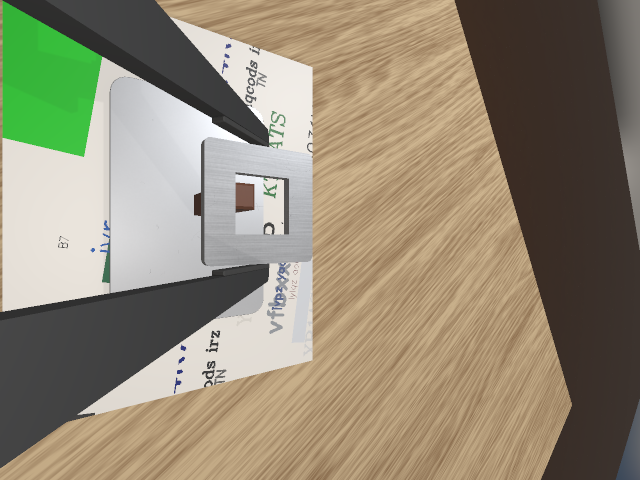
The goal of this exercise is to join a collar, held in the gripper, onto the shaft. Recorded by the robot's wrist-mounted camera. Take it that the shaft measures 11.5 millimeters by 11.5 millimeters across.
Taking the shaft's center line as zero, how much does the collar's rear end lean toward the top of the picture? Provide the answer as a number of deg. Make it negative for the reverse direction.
0

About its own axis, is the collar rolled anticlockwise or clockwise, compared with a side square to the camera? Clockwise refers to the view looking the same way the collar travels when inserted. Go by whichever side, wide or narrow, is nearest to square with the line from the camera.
clockwise

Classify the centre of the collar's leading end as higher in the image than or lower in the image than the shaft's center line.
lower

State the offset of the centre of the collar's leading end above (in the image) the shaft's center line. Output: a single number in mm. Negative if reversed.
-5.4

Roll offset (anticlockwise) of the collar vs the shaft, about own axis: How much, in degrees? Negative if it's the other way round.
0

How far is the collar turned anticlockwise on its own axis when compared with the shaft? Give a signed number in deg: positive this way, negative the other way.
0

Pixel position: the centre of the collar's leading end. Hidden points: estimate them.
(258, 205)

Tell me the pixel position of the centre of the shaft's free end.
(243, 195)

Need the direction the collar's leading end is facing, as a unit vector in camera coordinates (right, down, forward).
[-0.58, 0.00, 0.82]

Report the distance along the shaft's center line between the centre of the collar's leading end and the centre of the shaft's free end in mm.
14.4 mm

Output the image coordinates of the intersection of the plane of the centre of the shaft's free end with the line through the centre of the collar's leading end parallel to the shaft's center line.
(244, 208)

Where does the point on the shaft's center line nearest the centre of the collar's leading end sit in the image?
(257, 192)
